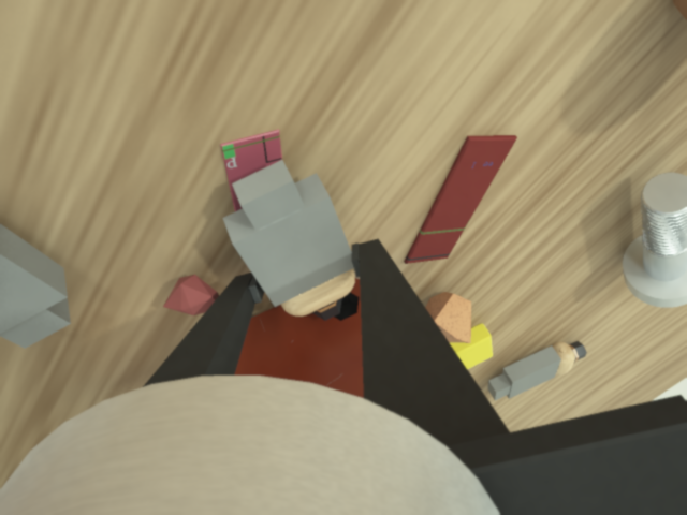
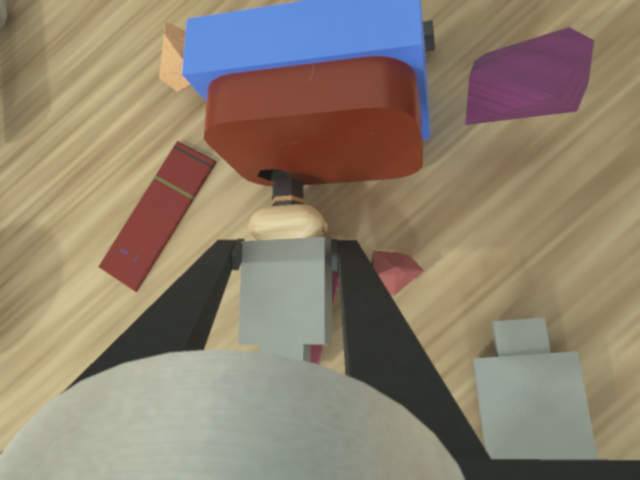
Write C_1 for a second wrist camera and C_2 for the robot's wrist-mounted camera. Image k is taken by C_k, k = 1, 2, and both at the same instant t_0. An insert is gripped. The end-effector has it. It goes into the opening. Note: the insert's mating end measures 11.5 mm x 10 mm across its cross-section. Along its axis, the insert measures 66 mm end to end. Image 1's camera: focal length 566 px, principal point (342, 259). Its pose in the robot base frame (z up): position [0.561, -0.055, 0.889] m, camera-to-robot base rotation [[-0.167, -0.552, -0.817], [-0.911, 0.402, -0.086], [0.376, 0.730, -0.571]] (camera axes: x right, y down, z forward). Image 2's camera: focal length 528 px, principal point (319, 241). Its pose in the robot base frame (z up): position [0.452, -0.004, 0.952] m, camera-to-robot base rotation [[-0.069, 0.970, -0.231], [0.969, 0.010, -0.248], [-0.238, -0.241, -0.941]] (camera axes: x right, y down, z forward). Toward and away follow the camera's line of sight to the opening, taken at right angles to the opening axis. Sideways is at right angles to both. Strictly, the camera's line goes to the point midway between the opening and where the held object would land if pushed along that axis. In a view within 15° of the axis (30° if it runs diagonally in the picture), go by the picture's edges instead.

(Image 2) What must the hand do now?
Move the insert 5.0 mm left and 1.6 mm away from the camera. Then guide it straight in.
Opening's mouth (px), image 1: (343, 304)
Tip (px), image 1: (327, 306)
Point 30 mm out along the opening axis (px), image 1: (322, 260)
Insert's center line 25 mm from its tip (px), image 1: (307, 268)
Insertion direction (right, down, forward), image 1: [0.21, 0.53, 0.82]
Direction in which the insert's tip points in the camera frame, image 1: [0.24, 0.55, 0.80]
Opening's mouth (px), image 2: (274, 175)
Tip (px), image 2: (288, 182)
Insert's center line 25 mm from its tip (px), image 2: (286, 252)
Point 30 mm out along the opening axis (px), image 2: (270, 257)
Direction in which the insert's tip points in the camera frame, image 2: [0.00, -0.98, 0.21]
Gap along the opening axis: 3.2 mm
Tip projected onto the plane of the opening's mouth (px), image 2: (288, 174)
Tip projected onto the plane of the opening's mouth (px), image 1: (329, 311)
